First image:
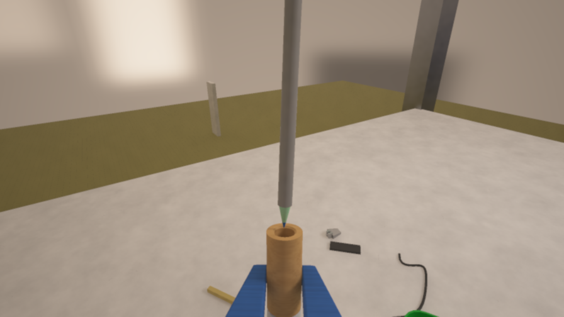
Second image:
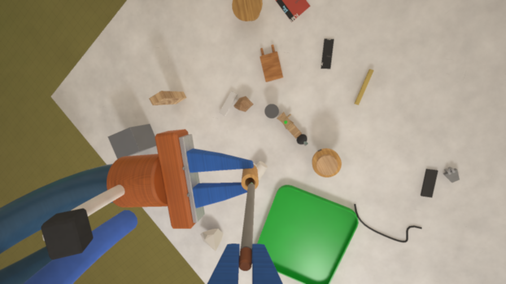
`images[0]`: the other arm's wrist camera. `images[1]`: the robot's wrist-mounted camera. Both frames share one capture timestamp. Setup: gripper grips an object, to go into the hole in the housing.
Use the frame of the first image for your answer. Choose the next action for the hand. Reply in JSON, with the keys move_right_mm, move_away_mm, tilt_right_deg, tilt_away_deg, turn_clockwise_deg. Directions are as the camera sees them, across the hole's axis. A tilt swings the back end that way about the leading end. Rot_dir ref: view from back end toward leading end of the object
{"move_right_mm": 0.3, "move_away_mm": -2.0, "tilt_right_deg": -2, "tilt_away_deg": 2, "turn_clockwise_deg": 0}
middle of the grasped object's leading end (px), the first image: (283, 227)
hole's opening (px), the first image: (284, 231)
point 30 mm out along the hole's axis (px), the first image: (284, 175)
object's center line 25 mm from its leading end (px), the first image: (285, 182)
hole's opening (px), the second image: (249, 182)
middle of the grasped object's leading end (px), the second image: (251, 182)
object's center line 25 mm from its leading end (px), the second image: (251, 191)
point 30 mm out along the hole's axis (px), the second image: (249, 192)
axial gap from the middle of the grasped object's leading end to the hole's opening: 1.3 mm
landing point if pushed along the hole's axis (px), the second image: (251, 182)
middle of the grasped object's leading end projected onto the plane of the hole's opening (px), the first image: (283, 229)
